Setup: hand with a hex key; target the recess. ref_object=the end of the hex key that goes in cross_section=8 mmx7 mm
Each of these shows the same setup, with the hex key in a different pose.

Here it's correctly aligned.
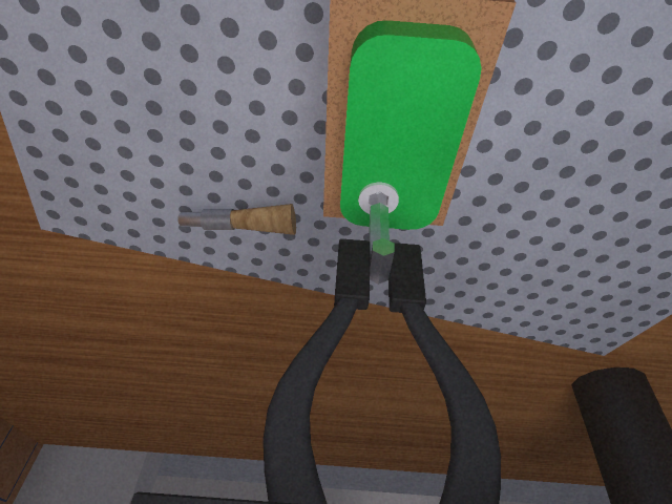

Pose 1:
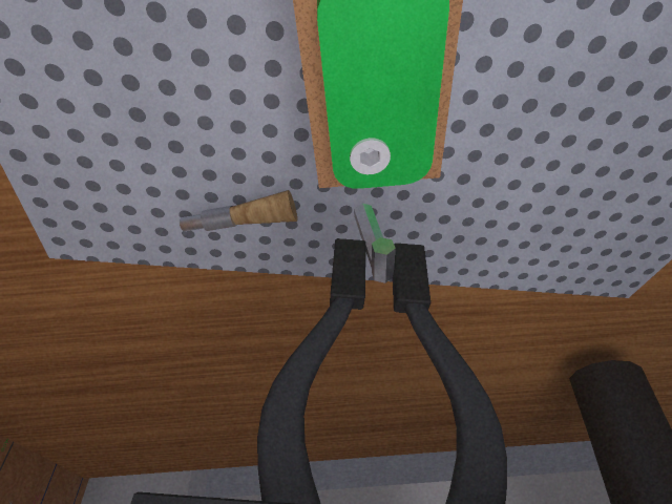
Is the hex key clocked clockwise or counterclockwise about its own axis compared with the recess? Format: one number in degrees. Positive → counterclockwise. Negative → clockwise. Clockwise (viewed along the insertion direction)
-1
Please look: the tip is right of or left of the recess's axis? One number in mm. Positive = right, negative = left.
-6.1

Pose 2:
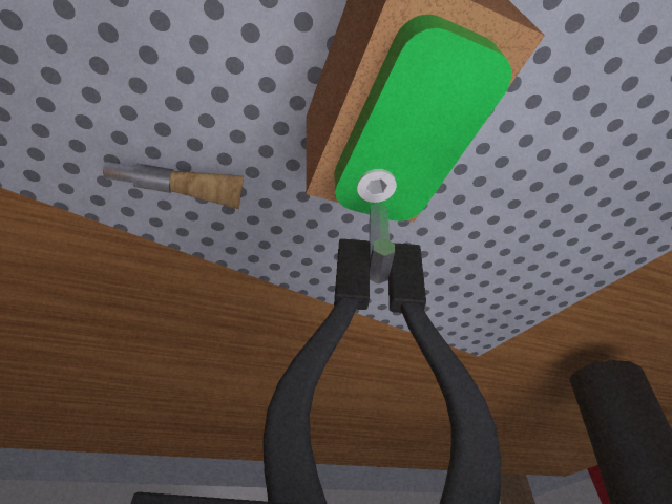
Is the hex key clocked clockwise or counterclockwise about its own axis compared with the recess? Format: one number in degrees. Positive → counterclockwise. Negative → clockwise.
17
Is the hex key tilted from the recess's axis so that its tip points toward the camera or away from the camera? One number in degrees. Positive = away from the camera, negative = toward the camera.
2
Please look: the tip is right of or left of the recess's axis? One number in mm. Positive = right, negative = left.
-0.8

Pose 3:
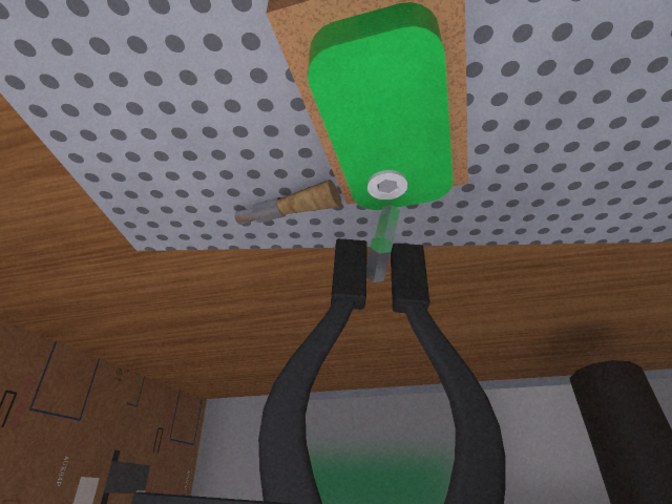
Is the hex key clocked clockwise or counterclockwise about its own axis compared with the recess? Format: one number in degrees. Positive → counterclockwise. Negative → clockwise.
-18
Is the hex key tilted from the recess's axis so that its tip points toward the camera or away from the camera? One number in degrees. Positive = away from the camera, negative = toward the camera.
15
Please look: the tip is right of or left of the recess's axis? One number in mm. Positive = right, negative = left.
0.5

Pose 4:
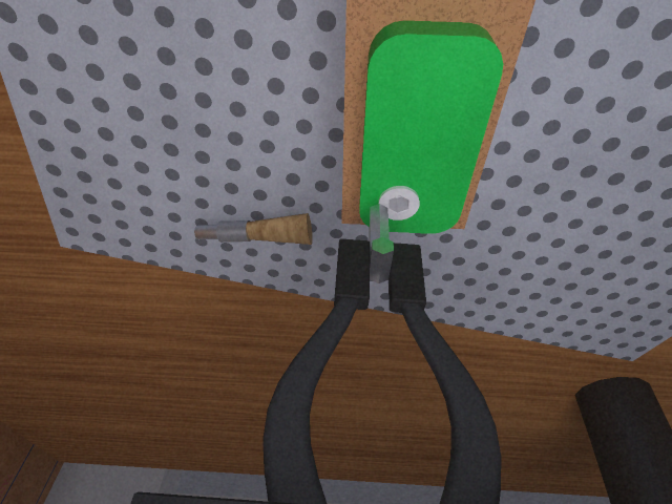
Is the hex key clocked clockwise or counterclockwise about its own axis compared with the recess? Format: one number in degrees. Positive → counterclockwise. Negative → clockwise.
-1
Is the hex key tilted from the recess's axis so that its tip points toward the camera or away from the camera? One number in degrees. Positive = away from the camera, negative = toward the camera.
0
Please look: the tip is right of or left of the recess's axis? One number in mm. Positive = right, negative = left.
-8.1

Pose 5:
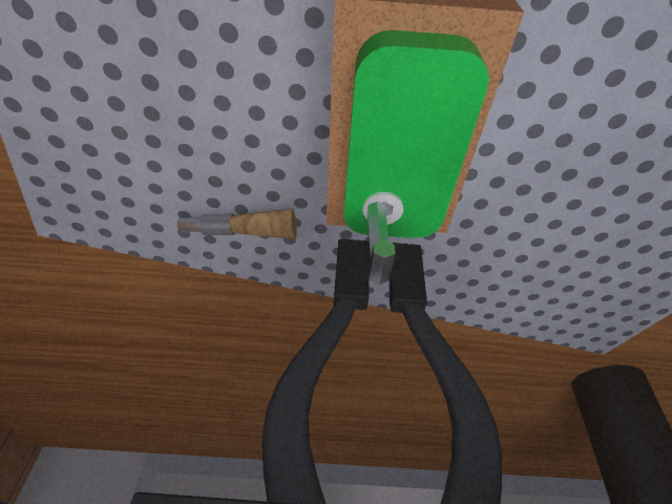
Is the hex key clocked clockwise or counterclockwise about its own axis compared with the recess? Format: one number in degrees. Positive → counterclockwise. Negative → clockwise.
0
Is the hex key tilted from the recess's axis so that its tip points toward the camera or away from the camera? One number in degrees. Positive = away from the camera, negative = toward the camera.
-2
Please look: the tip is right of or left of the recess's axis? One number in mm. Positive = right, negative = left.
-2.8

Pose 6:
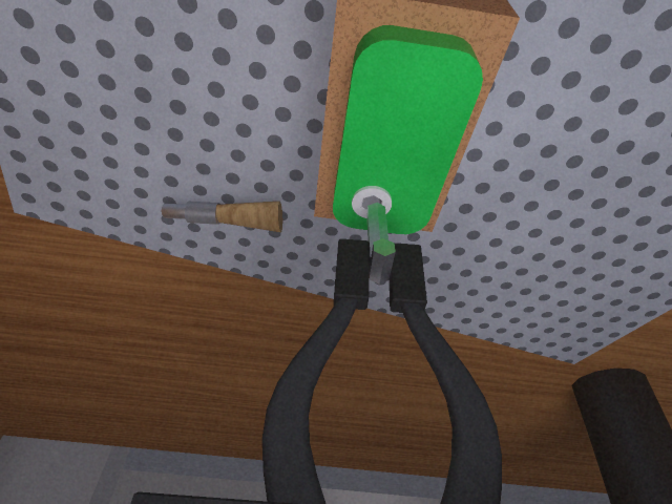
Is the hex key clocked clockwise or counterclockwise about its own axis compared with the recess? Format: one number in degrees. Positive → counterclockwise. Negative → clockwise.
4
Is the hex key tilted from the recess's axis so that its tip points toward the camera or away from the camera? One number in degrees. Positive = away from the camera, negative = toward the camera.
-1
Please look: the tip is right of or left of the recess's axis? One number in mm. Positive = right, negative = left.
1.6

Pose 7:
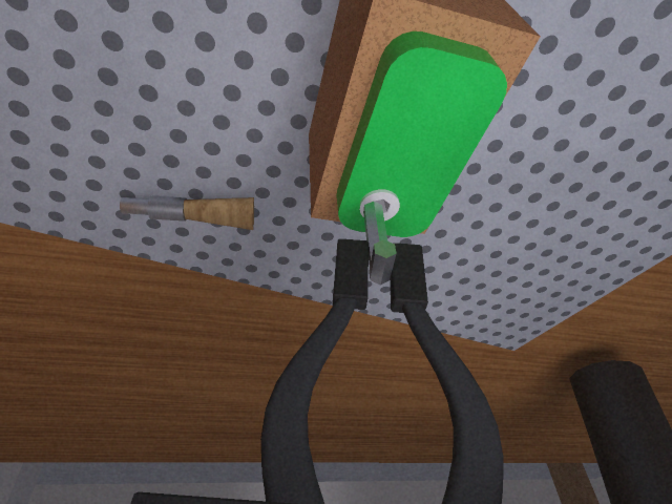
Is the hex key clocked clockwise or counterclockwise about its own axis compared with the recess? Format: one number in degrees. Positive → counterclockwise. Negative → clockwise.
12
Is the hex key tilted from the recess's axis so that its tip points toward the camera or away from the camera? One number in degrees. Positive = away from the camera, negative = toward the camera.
-1
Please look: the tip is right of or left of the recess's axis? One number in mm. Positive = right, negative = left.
-2.8
